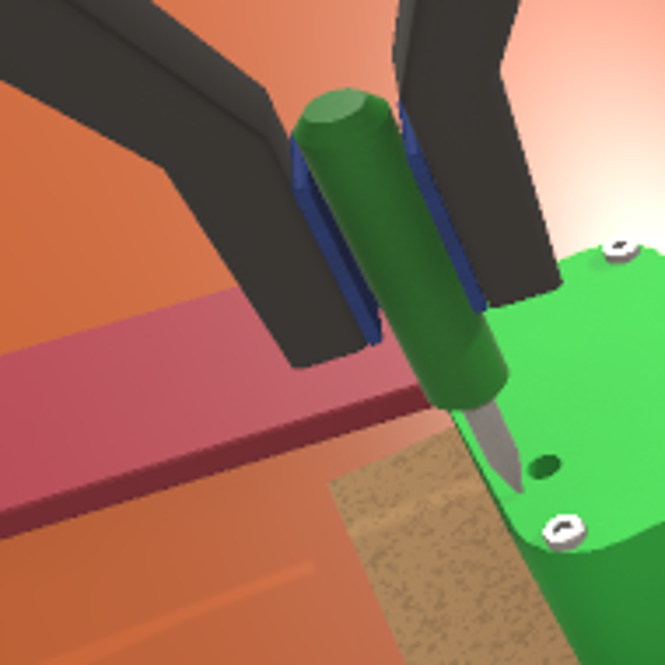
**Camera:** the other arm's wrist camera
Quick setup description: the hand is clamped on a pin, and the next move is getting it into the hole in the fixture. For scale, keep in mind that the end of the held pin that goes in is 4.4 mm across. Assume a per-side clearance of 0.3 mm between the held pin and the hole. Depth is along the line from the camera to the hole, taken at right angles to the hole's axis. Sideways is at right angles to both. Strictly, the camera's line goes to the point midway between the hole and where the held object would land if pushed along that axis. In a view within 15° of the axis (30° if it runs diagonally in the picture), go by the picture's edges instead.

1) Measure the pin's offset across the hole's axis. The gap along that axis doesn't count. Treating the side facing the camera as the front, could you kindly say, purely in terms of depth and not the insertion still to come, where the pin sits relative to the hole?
In front of it
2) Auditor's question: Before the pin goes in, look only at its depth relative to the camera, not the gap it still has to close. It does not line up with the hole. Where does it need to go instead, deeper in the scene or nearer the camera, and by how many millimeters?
Deeper in the scene, 3.4 mm
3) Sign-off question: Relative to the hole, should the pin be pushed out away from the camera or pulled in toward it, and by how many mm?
Out away from the camera, 3.4 mm
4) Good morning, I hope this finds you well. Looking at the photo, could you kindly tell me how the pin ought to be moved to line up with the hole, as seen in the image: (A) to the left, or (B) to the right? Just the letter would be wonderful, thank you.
B
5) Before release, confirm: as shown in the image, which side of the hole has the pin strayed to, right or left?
Left
